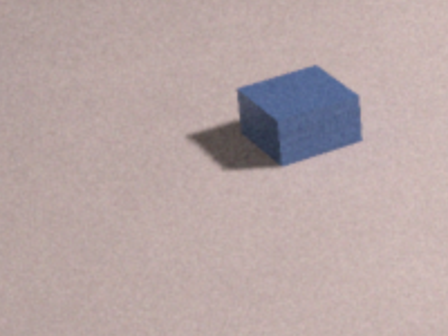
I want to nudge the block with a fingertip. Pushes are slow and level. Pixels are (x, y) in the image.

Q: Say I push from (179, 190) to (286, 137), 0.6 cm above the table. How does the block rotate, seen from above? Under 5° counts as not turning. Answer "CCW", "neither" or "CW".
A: CCW
